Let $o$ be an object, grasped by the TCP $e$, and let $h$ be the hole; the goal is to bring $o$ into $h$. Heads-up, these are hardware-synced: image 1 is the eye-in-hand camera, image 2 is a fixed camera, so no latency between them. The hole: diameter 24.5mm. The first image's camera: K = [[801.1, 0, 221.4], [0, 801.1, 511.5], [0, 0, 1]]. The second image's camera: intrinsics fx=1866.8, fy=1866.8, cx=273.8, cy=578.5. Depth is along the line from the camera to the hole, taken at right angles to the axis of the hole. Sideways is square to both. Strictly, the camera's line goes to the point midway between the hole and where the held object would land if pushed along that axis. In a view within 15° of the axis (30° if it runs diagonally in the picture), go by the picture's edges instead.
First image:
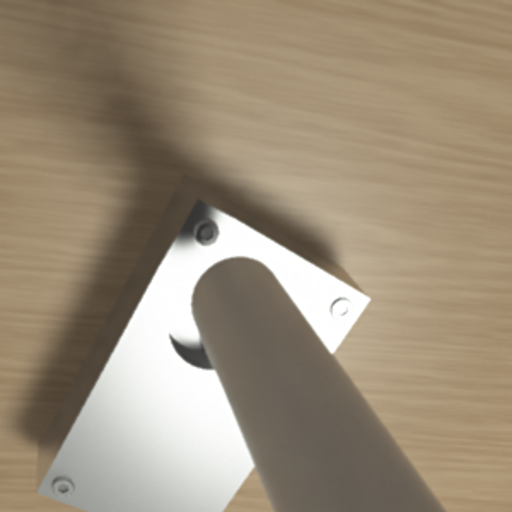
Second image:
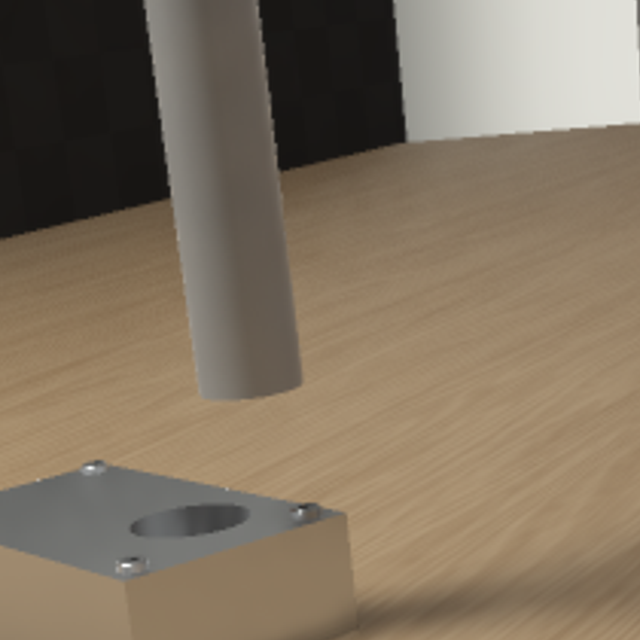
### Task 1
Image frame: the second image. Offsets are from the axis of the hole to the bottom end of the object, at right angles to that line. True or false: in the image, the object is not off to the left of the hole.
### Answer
True
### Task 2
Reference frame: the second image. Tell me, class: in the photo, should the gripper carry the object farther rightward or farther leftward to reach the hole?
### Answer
It should carry it farther leftward.
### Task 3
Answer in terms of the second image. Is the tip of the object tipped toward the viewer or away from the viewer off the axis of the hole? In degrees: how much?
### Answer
Away, 1°
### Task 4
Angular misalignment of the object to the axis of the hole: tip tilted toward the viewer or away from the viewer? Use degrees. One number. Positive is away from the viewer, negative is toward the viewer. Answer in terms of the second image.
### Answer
1
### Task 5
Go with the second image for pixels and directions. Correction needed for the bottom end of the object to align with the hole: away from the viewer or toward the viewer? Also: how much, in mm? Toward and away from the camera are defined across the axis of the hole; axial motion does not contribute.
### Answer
Away, 7.0 mm
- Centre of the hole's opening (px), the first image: (216, 326)
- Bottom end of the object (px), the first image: (236, 302)
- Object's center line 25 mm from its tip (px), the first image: (263, 351)
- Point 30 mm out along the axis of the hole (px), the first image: (238, 380)
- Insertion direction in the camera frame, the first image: [-0.17, -0.58, 0.80]
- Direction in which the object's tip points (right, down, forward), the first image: [-0.19, -0.58, 0.79]
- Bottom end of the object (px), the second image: (251, 387)
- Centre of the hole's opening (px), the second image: (190, 520)
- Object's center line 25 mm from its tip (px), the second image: (234, 256)
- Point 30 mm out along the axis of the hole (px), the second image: (170, 371)
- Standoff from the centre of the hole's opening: 26.0 mm
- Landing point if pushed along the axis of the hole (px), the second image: (267, 519)
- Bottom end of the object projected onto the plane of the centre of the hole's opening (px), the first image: (216, 261)
